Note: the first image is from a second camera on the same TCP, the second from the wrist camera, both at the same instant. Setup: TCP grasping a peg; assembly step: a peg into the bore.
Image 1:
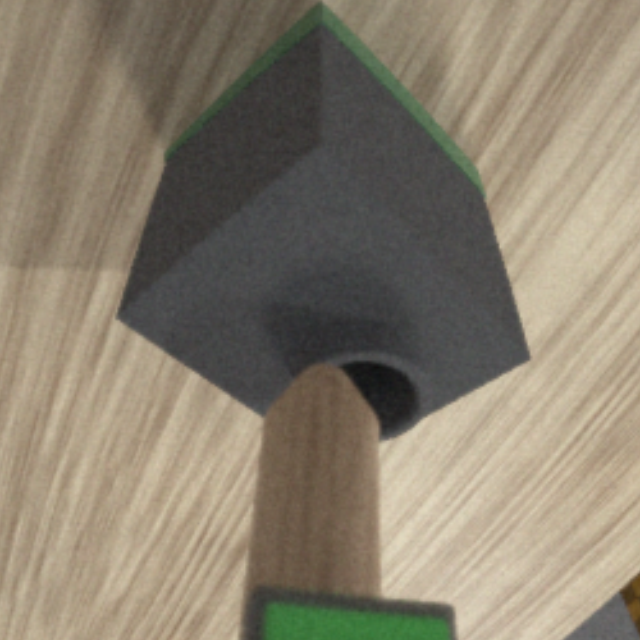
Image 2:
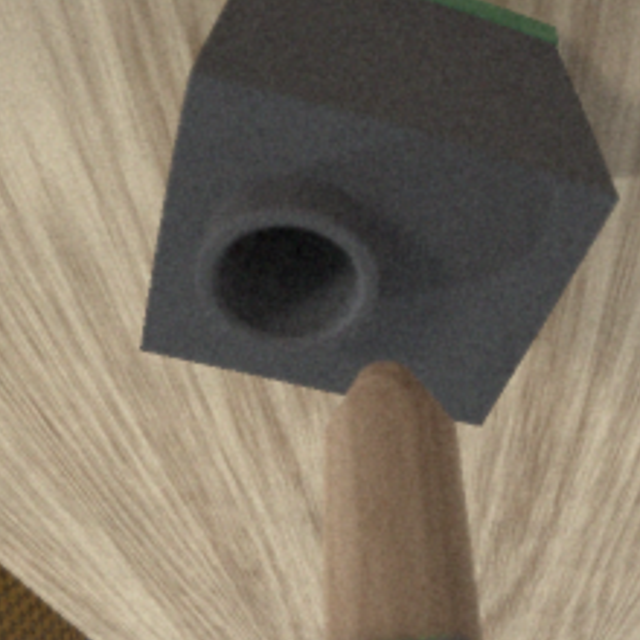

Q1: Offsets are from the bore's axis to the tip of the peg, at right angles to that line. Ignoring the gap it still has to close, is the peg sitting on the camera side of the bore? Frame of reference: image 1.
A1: Yes

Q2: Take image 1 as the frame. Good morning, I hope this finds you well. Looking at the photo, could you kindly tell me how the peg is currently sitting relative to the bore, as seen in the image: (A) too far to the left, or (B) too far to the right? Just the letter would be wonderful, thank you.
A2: A

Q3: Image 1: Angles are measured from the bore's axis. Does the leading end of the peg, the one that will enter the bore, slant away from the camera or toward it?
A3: away

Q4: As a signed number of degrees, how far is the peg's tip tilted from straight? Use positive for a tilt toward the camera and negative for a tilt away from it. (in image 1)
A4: -3.1°

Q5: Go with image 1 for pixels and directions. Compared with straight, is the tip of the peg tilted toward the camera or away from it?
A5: The tip is tilted 3.1° away from the camera.

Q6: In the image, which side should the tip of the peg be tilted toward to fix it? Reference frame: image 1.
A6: Left

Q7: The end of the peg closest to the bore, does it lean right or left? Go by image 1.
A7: It leans right.
